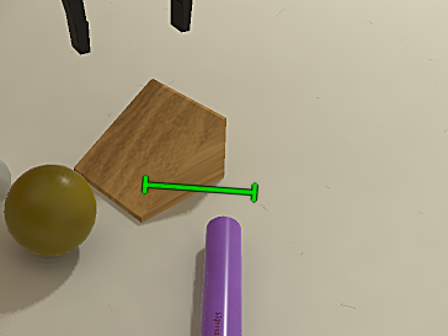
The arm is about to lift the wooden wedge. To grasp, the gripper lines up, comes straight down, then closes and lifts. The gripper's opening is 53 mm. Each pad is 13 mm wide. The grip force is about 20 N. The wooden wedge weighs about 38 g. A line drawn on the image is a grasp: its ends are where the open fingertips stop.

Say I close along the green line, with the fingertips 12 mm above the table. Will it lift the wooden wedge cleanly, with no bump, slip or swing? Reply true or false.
false
